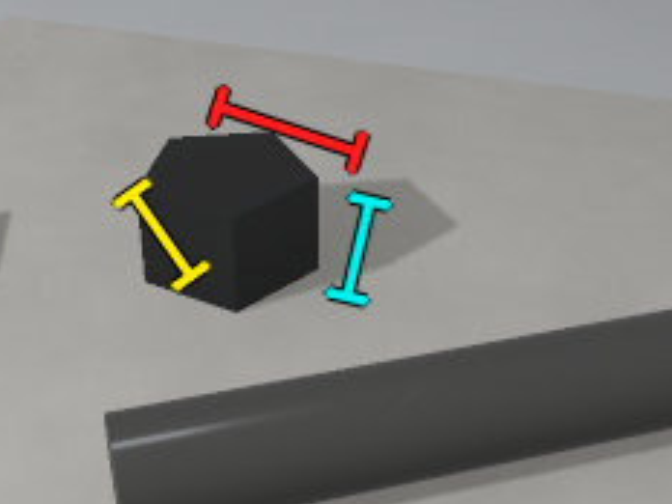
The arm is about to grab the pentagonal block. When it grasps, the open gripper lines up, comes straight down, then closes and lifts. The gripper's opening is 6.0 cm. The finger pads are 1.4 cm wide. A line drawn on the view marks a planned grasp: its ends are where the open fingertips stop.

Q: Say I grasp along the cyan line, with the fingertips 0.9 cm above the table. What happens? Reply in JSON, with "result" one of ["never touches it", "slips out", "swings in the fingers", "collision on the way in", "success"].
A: {"result": "never touches it"}
